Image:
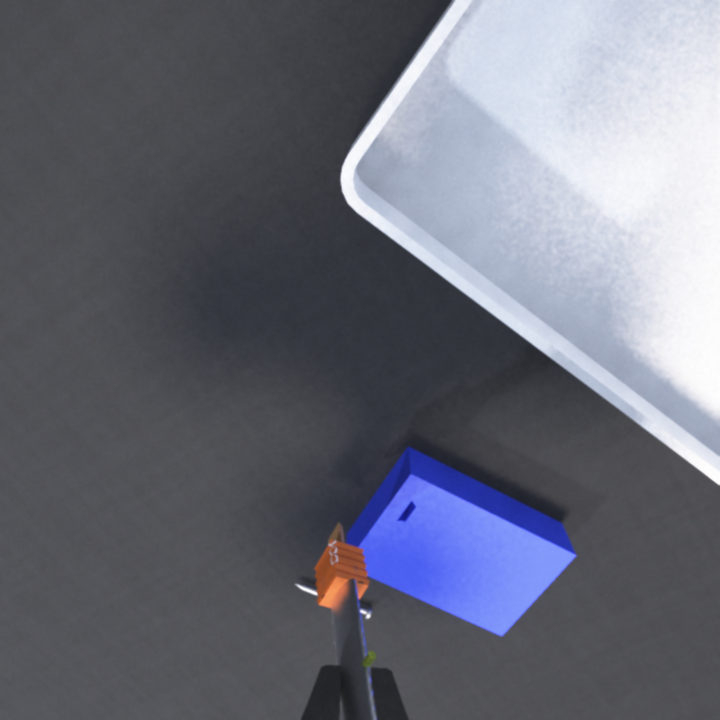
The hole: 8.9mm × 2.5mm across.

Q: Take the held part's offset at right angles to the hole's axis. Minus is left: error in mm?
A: -21.3 mm

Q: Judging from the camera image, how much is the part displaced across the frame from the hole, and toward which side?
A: 21.3 mm toward the left

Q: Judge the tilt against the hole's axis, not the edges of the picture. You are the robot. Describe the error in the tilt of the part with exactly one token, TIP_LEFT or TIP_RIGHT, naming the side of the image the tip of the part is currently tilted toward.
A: TIP_LEFT

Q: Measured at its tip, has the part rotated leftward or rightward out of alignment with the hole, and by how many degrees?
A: Leftward, 8°

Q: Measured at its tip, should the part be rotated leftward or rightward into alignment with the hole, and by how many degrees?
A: Rightward, 8°

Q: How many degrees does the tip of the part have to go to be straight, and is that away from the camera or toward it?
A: 2°, away from the camera

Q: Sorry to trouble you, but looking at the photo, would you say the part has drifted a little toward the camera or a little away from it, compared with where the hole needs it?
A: away

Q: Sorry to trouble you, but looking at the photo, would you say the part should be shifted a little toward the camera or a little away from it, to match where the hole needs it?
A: toward

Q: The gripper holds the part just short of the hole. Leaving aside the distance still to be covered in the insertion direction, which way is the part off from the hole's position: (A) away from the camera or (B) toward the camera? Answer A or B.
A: A
